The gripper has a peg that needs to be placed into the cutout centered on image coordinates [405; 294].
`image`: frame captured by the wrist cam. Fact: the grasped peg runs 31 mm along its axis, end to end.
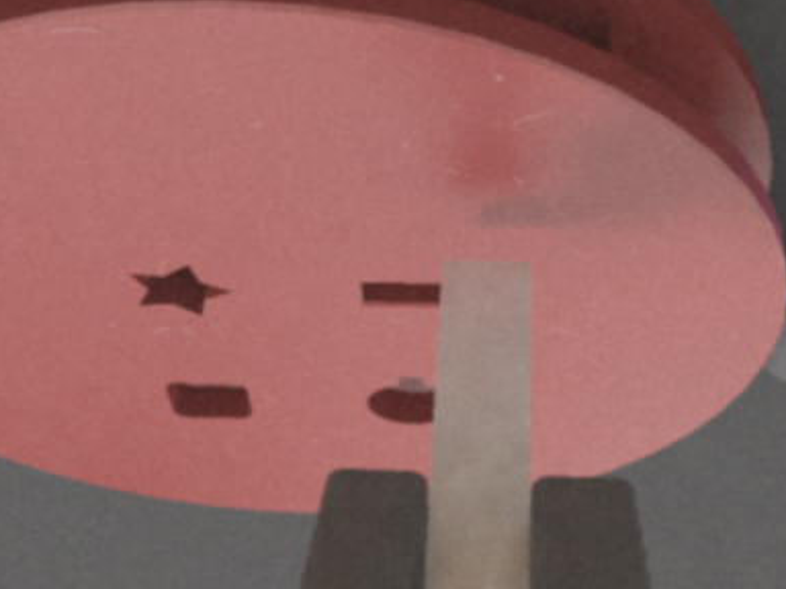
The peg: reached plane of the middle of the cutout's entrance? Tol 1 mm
No

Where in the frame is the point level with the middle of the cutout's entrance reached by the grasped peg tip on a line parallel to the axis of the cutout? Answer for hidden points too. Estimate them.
(487, 222)

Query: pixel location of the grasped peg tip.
(486, 270)

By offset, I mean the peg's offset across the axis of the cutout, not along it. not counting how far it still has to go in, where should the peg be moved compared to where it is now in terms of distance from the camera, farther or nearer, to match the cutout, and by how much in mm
farther, 13 mm

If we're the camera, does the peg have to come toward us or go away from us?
away from us

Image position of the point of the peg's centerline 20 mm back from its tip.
(478, 527)

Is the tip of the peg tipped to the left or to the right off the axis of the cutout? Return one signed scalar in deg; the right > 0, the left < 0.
1
